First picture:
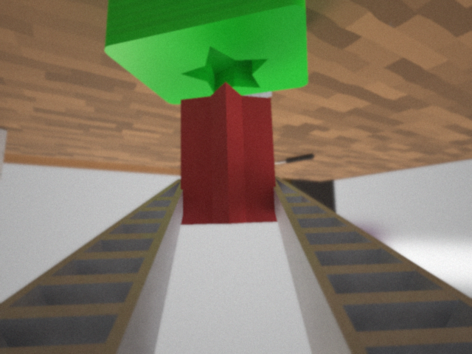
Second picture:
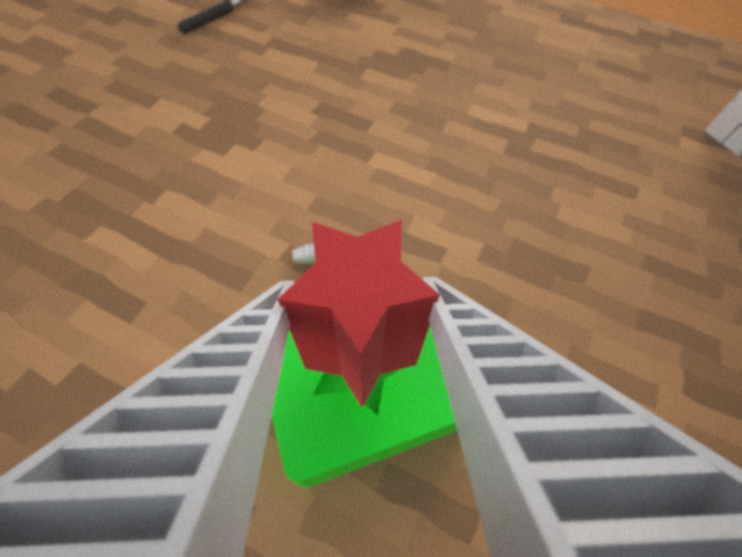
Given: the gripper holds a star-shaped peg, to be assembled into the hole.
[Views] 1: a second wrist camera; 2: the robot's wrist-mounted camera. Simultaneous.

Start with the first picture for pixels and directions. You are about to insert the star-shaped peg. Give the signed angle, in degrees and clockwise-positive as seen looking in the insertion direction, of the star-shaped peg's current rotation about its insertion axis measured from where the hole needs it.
+17.4°
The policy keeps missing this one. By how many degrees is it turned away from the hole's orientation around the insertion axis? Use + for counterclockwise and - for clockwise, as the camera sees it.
-17.4°
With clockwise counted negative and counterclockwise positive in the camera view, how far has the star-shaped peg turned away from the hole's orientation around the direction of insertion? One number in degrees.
-17.4°
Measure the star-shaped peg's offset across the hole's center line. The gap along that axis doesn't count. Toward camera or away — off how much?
1.0 mm toward the camera.
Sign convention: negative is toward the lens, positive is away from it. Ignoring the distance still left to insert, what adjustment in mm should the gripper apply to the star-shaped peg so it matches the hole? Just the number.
1.0
